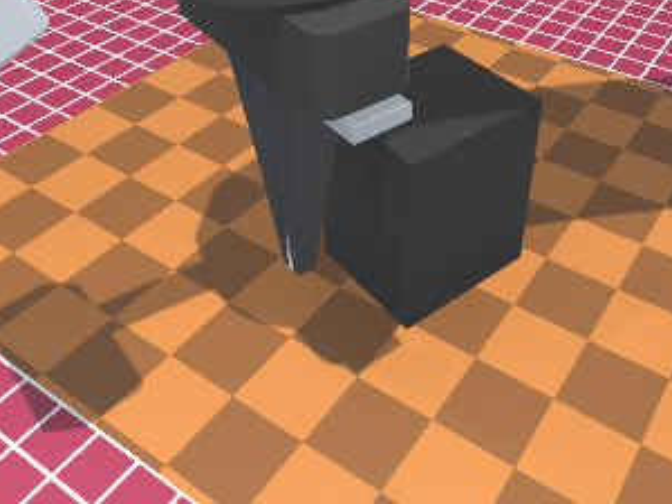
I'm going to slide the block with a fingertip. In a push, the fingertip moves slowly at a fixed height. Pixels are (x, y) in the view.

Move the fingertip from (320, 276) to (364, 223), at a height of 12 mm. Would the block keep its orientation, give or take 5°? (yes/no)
no
